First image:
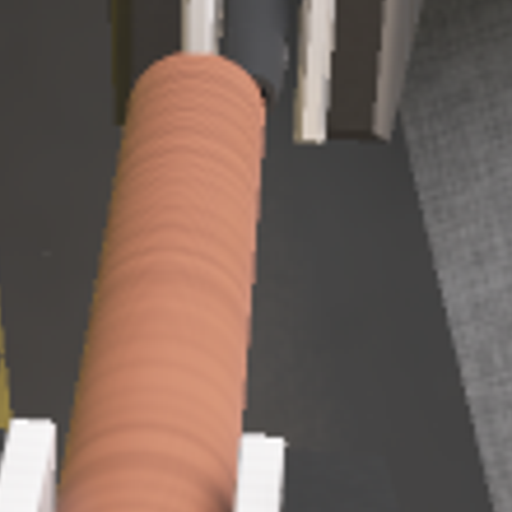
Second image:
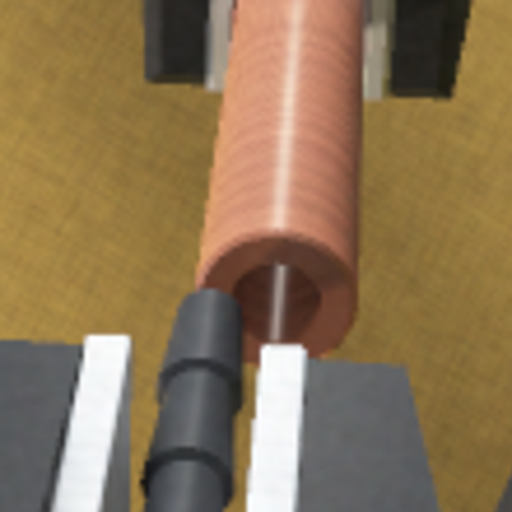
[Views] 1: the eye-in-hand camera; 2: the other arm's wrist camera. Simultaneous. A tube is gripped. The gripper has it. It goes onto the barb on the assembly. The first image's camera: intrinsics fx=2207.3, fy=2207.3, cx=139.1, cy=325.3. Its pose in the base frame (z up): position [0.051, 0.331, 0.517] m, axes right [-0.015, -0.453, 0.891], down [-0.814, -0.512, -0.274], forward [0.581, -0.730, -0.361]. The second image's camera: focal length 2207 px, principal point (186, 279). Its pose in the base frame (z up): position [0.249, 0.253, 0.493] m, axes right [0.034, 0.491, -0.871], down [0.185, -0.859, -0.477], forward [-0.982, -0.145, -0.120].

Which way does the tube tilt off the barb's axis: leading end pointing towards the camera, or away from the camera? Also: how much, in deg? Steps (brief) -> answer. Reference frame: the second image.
Leading end at (275, 303)
30 mm back along its center line: (297, 52)
If it were straight, that would be at (299, 36)
The difference has a component of 16.0 px away from the camera
At about 14.47 px/mm, that's 16.0 / 14.47 = 1.1 mm
Its rear end leans asin(1.1 / 30) = 2° that way, so its leading end points towards the camera
Answer: Towards, 2°
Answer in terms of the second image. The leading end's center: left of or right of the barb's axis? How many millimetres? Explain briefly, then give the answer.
Leading end at (275, 303), barb at (210, 316)
Gap along the axis ≈ 1.8 mm
Pushed straight on, it lands at (274, 323)
Its miss has a component of 64.4 px right
Scale that way ≈ 20.07 px/mm
Offset = 64.4 / 20.07 = 3.2 mm
Answer: Right, 3.2 mm
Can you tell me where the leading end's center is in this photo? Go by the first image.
(196, 111)
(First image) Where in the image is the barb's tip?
(250, 98)
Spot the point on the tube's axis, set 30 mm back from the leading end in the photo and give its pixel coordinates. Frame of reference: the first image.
(159, 400)
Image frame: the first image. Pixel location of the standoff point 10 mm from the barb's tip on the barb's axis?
(243, 175)
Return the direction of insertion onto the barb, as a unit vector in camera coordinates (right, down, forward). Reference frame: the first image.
[0.08, -0.53, 0.85]
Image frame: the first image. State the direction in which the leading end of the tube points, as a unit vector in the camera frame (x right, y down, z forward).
[0.08, -0.56, 0.83]
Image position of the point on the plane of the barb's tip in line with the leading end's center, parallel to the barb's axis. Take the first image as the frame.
(198, 98)
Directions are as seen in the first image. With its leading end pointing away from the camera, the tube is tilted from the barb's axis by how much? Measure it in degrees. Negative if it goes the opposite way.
-2
